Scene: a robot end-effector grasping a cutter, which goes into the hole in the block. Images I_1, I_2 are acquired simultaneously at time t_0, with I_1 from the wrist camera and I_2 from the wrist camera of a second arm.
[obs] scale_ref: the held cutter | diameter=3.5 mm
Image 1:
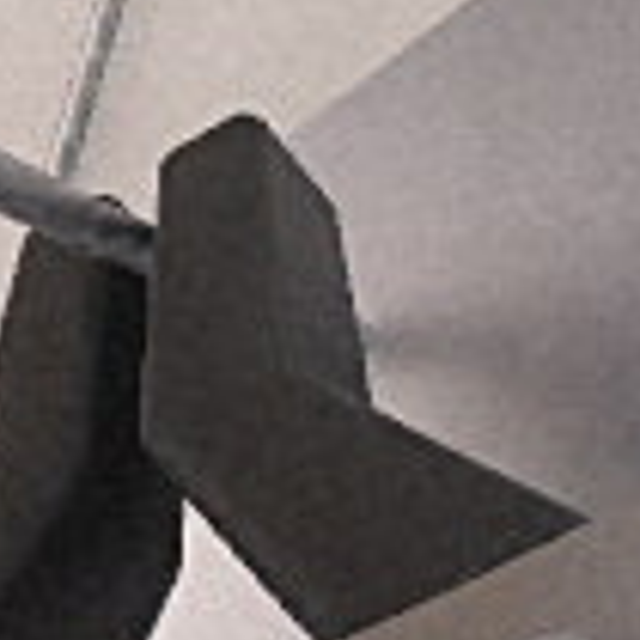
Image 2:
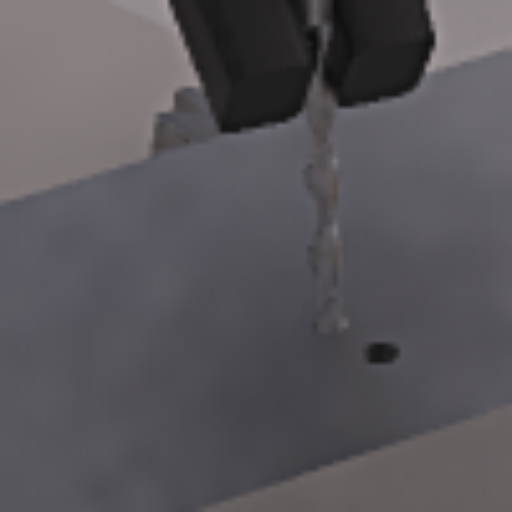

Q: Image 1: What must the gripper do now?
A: Shift the cutter 1.3 mm toward the top of the picture and 6.6 mm to the far side. Then guide it straight in.
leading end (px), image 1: (361, 342)
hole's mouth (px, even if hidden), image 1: (304, 300)
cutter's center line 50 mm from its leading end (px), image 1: (14, 189)
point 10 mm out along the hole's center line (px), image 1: (248, 274)
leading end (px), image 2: (329, 328)
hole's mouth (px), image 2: (380, 353)
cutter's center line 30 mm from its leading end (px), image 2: (316, 58)
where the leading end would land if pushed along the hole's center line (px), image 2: (329, 329)
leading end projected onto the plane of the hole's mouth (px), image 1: (362, 343)
